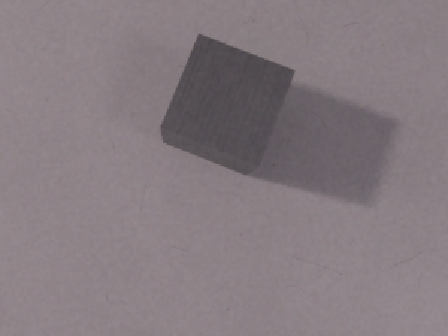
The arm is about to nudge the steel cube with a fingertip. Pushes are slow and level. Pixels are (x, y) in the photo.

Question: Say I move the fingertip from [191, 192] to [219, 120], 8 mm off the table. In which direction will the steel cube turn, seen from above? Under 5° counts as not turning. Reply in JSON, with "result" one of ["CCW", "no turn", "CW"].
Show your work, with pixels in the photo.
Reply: In the photo, it goes mostly up.
The center of mass is at [224, 109]. Projected to the push's height, it's at [221, 115].
The push's line passes through the center of mass.
Pushing up, through the center of mass, slides it with almost no turn.
Answer: {"result": "no turn"}
